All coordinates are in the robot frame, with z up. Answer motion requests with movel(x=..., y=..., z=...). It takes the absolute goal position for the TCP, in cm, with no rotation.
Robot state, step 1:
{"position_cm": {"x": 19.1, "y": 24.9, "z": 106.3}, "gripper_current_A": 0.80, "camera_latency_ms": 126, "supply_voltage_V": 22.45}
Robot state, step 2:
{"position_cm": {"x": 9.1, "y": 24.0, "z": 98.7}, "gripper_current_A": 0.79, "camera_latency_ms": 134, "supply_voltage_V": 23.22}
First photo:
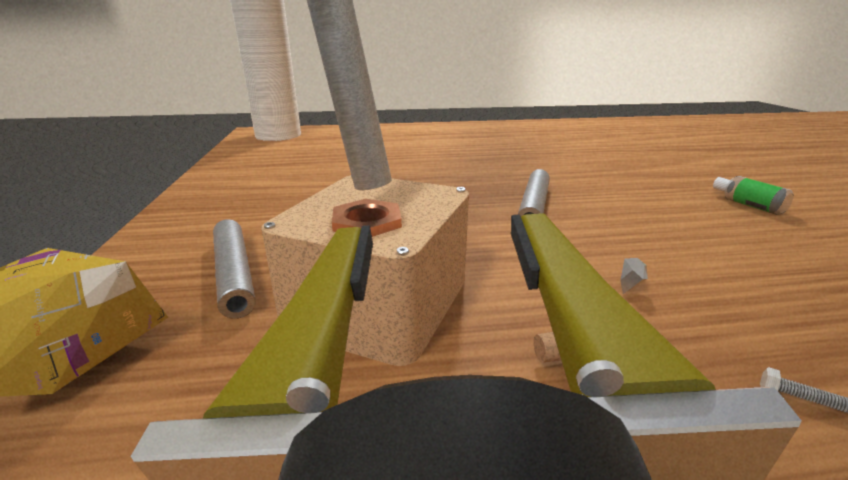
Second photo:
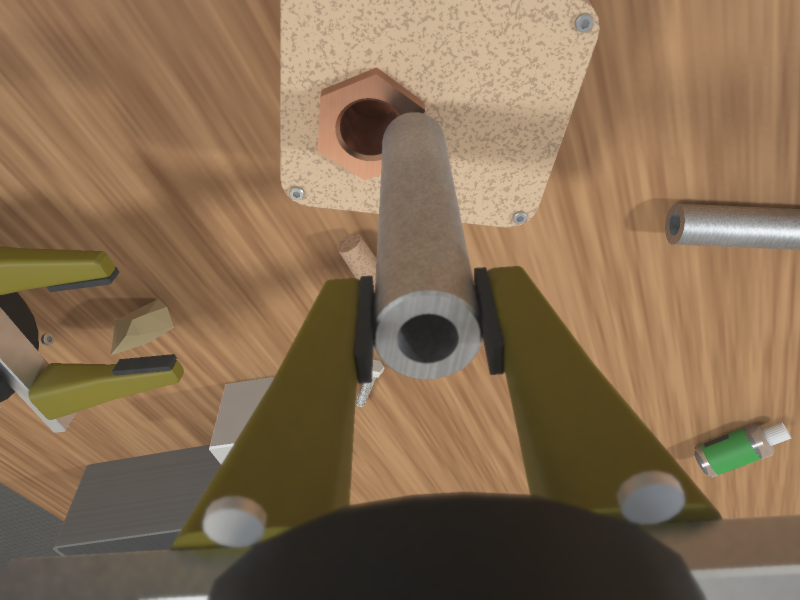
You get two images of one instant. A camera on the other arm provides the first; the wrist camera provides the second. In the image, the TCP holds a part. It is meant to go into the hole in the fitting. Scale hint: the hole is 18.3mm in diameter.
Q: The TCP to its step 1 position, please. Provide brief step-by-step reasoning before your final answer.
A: Now at {"x": 9.1, "y": 24.0, "z": 98.7}
Move by {"x": 10.0, "y": 0.9, "z": 7.6}
x: 9.1 + 10.0 = 19.1
y: 24.0 + 0.9 = 24.9
z: 98.7 + 7.6 = 106.3
Answer: movel(x=19.1, y=24.9, z=106.3)
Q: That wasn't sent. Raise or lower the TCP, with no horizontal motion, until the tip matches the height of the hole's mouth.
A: movel(x=9.1, y=24.0, z=97.8)
